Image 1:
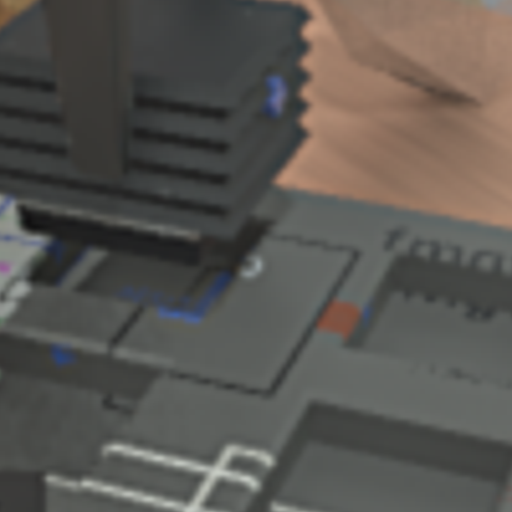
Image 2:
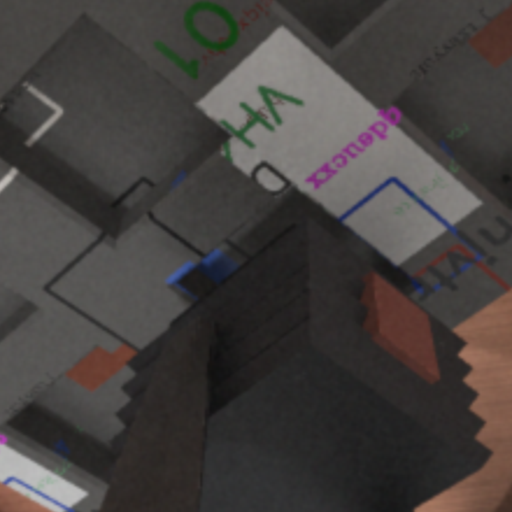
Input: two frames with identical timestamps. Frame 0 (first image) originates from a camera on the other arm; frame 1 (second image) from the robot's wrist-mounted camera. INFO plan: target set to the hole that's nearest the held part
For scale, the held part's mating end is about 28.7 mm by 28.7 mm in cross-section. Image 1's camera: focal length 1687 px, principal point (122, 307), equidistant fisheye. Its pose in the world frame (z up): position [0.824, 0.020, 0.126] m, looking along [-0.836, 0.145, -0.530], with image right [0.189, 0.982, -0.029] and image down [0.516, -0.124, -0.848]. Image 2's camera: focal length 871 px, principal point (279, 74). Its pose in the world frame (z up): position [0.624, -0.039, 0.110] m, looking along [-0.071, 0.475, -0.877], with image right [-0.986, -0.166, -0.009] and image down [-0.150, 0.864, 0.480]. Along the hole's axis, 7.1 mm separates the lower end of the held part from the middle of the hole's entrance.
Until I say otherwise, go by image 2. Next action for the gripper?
It's lined up and straight, so push it straight in.
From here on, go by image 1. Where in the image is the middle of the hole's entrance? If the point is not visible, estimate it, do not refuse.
(147, 248)
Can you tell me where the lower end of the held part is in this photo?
(146, 207)
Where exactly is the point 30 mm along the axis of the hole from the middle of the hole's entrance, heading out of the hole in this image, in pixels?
(142, 68)
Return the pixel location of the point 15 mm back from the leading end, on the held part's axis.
(143, 117)
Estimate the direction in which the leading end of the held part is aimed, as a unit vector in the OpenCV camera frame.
[0.03, 0.85, 0.53]
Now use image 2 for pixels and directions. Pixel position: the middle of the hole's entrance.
(294, 286)
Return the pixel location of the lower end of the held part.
(294, 316)
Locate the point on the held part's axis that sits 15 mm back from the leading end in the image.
(295, 389)
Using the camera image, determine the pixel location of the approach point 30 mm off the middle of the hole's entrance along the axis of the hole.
(295, 434)
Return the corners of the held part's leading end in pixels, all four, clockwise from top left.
(176, 316), (293, 222), (412, 316), (295, 398)
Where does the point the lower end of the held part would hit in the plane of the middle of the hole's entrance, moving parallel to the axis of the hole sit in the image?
(294, 286)
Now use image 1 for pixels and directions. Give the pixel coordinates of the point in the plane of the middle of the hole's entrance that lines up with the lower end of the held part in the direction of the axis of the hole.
(147, 248)
